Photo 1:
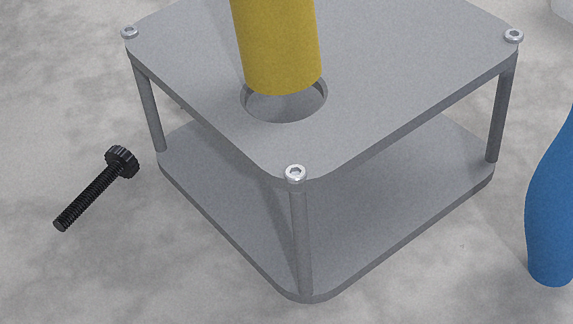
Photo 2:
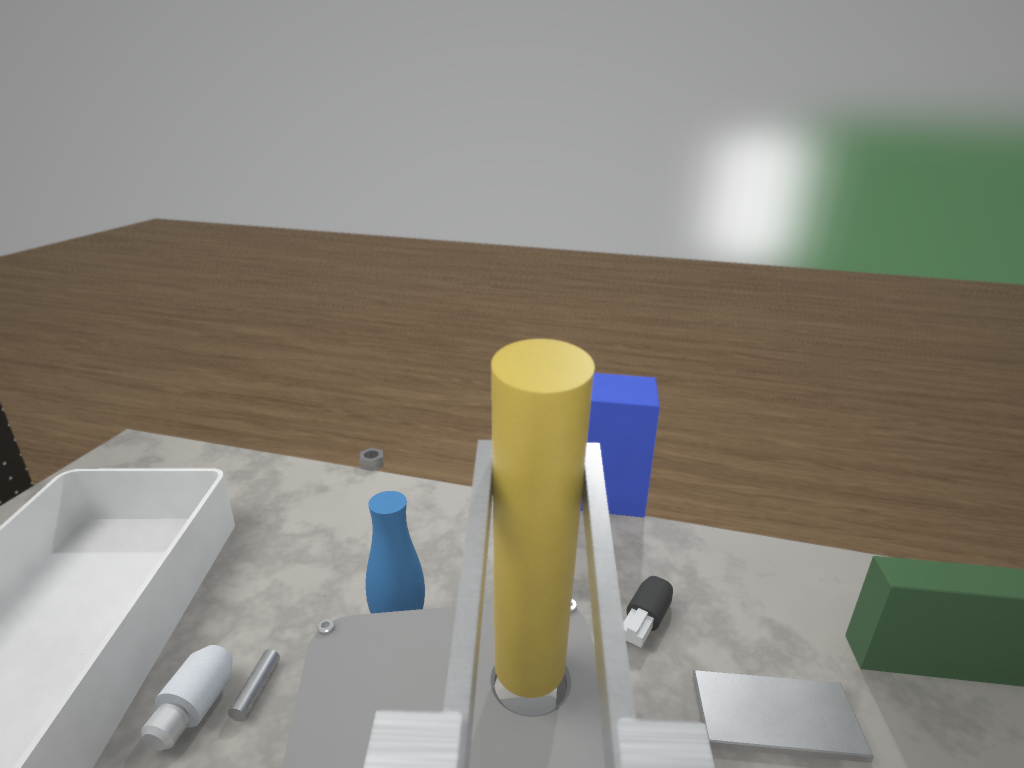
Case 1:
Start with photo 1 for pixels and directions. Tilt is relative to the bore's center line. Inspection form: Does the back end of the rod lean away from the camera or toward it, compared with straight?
The back end leans 6.6° away from the camera.
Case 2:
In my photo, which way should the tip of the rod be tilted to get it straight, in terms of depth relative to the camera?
Away from the camera
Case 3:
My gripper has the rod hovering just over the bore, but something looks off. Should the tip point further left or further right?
Further left.
